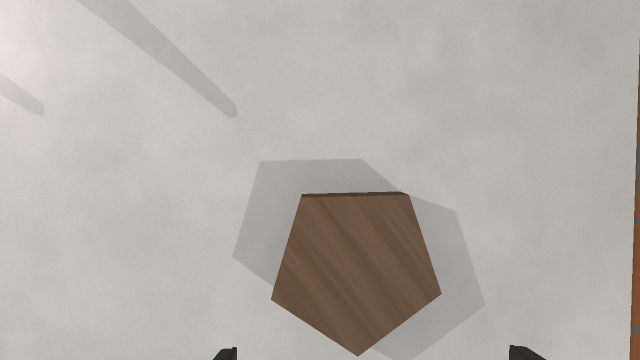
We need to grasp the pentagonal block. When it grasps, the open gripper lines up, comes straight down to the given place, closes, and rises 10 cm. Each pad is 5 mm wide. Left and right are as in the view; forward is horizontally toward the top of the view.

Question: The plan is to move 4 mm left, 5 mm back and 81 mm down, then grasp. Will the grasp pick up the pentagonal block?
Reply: No

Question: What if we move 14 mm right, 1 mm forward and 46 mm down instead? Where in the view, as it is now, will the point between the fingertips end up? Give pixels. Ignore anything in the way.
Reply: [386, 291]

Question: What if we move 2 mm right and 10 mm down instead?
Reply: [376, 337]

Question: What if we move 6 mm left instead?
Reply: [356, 354]

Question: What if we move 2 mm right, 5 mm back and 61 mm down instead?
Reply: [354, 293]
